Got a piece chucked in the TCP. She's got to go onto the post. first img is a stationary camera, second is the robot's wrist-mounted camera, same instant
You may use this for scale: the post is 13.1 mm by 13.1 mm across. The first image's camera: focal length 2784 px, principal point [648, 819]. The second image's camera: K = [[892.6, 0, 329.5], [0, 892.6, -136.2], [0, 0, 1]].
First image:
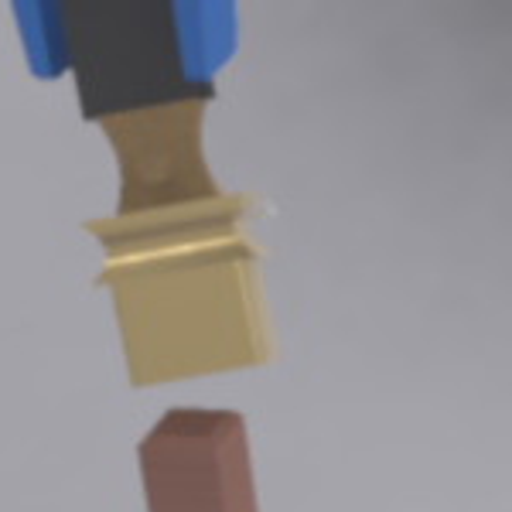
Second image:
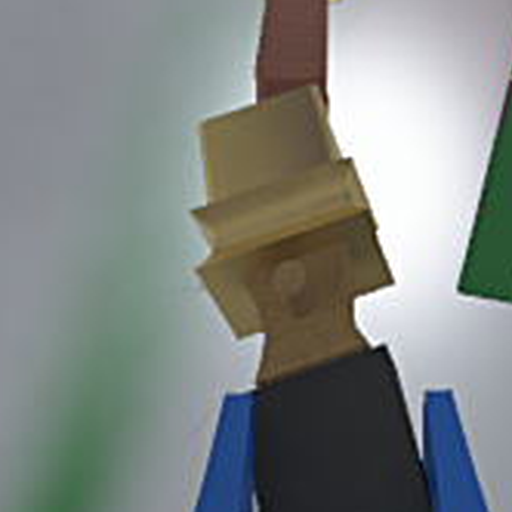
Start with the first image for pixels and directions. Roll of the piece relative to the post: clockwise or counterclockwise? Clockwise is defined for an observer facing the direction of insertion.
Counterclockwise

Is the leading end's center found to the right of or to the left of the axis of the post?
Right

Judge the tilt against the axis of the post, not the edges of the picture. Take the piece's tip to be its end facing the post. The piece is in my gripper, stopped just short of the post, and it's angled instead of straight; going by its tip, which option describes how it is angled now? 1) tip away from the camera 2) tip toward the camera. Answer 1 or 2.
2

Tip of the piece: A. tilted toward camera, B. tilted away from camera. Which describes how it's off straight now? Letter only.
A

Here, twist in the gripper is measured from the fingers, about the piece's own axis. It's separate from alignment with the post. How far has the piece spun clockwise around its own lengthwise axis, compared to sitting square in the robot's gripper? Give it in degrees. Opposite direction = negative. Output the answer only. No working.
-13
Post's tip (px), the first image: [189, 422]
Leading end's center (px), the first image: [206, 373]
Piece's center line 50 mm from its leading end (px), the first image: [137, 46]
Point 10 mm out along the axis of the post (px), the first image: [180, 363]
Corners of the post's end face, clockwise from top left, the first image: [170, 407], [230, 409], [208, 437], [147, 434]
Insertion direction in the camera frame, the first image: [0.06, 0.84, 0.54]
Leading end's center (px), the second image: [273, 139]
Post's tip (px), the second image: [292, 104]
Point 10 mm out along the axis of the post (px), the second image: [290, 134]
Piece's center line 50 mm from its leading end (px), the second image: [336, 455]
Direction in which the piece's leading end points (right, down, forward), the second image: [-0.21, -0.53, 0.82]
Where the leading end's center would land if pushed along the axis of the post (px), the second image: [275, 117]
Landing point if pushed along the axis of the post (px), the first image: [213, 416]

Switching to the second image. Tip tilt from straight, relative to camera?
17° toward the camera.

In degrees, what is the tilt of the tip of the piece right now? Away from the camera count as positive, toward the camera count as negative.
-17°
